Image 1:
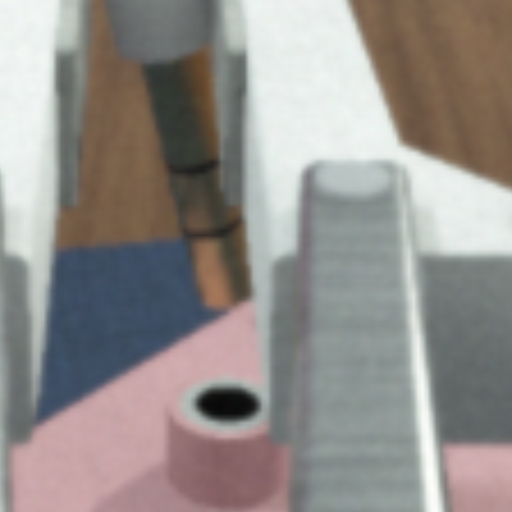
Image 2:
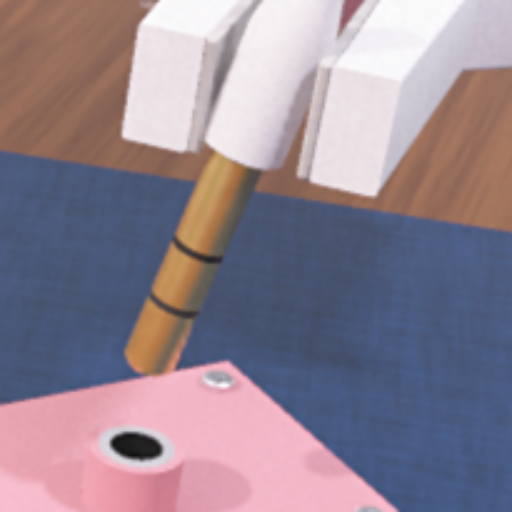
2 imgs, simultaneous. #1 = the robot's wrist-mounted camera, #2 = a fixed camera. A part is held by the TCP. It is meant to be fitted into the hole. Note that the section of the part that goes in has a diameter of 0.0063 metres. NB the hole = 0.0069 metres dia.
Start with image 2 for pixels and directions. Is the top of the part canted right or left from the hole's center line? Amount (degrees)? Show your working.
Lower end at (146, 367)
30 mm back along its center line: (242, 147)
If it were straight, that would be at (182, 138)
The difference has a component of 61.5 px right
At about 8.8 px/mm, that's 61.5 / 8.8 = 7.0 mm
Its top leans asin(7.0 / 30) = 13° that way, so its lower end points left
Final answer: Right, 13°
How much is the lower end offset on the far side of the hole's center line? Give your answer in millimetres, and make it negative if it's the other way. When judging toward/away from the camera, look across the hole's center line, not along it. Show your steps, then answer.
Image 2: lower end at (146, 367), hole at (136, 446)
Image 1: lower end at (230, 295), hole at (227, 404)
Let g be the gap along the axis, d the offset away from image 2's camera, and s the offset to the right in image 2
s ≈ -0.4 mm
In image 2 it looks 9.6 mm out along the axis: 0.85 g + 0.52 d = 9.6
In image 1 it looks 10.4 mm out along the axis: 0.84 g - 0.52 d - 0.14 s = 10.4
Solving: g = 11.8 mm, d = -0.8 mm
Final answer: -0.8
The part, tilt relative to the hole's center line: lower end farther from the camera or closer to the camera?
Closer
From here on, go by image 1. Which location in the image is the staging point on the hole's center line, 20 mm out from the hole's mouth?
(229, 225)
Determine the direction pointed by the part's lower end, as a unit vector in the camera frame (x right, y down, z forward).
[0.22, 0.91, 0.36]
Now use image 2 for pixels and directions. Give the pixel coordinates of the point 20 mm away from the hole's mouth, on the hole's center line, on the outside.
(159, 304)
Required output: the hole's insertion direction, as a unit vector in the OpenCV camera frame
[-0.09, 0.83, 0.55]
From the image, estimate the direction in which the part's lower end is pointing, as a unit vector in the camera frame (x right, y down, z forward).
[-0.32, 0.80, 0.50]
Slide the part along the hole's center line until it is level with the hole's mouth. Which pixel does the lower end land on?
(133, 449)
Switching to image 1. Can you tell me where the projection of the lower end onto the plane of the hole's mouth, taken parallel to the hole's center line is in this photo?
(228, 399)
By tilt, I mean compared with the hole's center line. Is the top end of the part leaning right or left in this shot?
Left.
